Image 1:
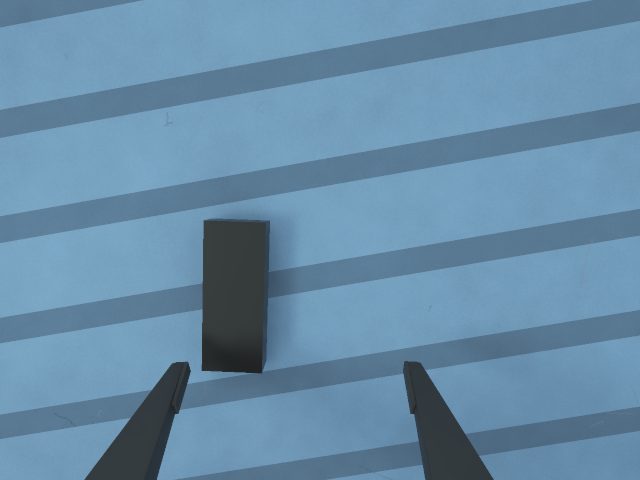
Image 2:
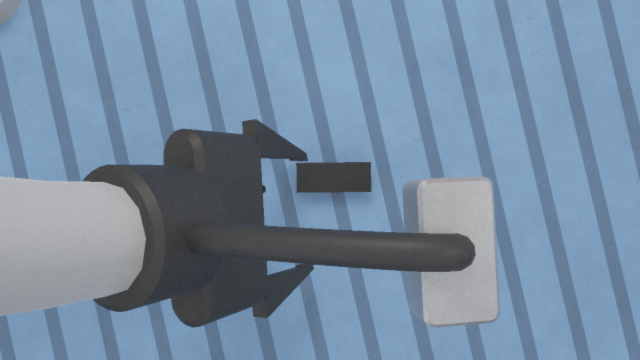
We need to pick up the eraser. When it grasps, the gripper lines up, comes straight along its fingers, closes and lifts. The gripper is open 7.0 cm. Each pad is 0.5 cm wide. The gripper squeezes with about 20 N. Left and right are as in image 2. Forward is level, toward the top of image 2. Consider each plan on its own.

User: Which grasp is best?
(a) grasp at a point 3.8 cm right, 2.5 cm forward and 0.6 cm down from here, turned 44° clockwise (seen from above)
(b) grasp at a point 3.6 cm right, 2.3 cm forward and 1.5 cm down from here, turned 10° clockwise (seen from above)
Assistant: (b)
